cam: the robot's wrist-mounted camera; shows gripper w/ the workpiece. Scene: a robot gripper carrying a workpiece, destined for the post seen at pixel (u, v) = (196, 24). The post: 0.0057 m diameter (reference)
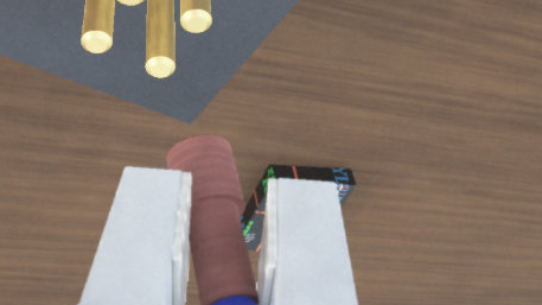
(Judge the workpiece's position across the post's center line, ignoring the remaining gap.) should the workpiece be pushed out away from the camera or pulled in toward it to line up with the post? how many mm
pulled in toward the camera, 9 mm
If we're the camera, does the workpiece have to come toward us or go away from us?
toward us
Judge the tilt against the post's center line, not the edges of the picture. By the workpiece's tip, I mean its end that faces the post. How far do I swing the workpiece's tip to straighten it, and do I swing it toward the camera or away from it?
5°, away from the camera
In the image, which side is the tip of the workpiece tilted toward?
Left
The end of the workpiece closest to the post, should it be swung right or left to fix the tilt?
It should be swung right.
